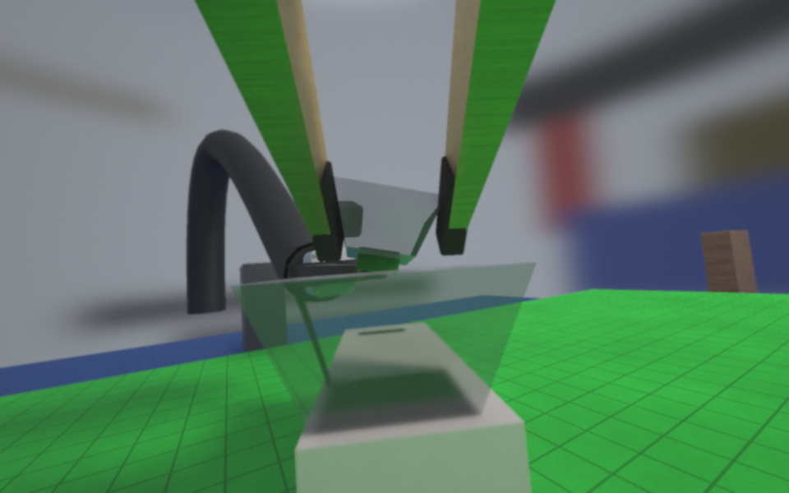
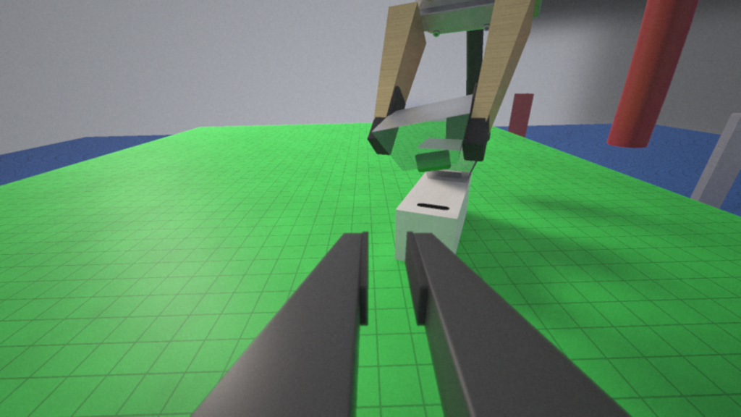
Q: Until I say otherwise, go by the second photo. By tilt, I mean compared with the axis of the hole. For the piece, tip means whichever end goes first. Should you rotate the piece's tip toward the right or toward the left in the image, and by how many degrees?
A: Toward the left, 13°

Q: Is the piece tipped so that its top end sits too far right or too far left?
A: left

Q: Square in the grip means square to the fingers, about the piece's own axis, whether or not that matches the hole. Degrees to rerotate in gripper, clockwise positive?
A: +8°

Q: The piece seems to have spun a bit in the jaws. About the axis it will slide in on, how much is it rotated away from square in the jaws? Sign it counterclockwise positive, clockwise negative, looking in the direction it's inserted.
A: 8°

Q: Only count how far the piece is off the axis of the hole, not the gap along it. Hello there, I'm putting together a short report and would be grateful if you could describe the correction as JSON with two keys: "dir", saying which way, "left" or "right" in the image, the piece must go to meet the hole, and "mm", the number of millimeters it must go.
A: {"dir": "right", "mm": 0.8}

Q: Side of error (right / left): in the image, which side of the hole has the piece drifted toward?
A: Left

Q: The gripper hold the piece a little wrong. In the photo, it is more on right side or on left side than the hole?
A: Left side

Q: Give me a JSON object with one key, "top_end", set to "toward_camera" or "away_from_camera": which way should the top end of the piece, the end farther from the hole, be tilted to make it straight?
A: {"top_end": "away_from_camera"}

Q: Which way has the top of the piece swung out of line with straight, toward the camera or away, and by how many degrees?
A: Toward the camera, 7°

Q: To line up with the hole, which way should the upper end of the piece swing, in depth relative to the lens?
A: Away from the lens

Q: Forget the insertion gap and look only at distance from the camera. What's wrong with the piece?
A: Too close to the camera.

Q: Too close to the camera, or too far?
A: Too close.

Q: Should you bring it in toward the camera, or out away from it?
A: Out away from it
